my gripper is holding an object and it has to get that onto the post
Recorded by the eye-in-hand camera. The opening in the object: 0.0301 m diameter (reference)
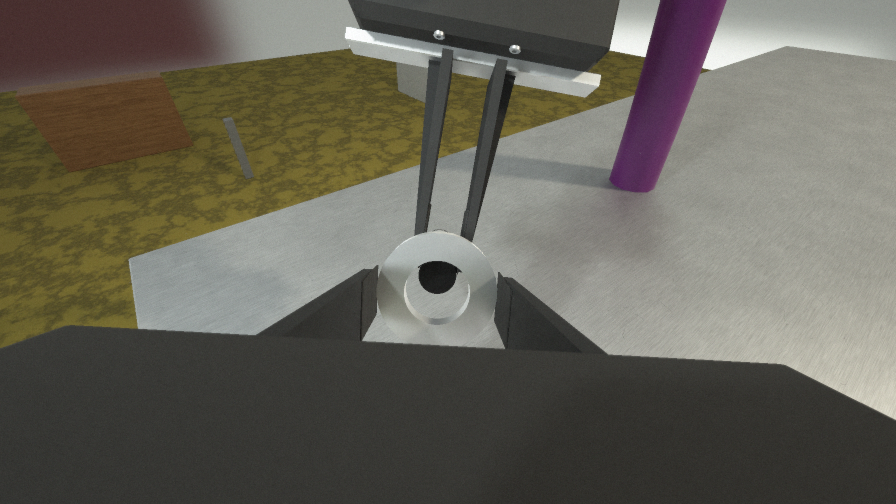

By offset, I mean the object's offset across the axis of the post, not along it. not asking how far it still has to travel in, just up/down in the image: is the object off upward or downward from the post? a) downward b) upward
a
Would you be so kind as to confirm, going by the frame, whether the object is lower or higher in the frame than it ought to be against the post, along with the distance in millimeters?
Lower, 5.9 mm
